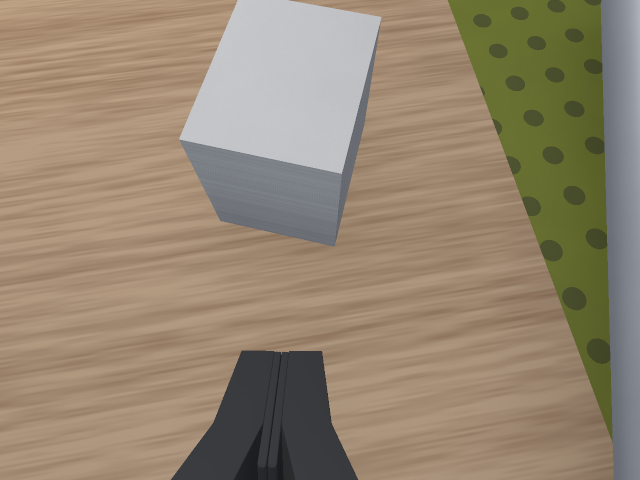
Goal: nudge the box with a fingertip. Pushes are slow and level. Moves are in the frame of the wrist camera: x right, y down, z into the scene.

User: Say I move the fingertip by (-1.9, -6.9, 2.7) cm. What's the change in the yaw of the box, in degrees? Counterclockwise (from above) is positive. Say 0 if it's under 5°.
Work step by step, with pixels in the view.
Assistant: The push goes from (282, 380) to (233, 154).
In the view, it goes mostly up.
The center of mass is at (292, 130). Projected to the push's height, it's at (290, 118).
The push's line passes left of the center of mass.
Pushing up, left of the center of mass, turns it clockwise.
Answer: -14

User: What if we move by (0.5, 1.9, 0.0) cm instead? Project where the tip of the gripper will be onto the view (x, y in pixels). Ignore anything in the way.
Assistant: (299, 446)

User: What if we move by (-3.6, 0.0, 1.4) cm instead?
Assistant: (172, 365)

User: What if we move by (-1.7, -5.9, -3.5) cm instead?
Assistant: (181, 145)

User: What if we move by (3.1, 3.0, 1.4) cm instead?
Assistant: (386, 461)

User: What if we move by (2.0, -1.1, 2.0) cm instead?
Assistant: (350, 326)

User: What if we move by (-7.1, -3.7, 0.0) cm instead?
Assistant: (31, 249)
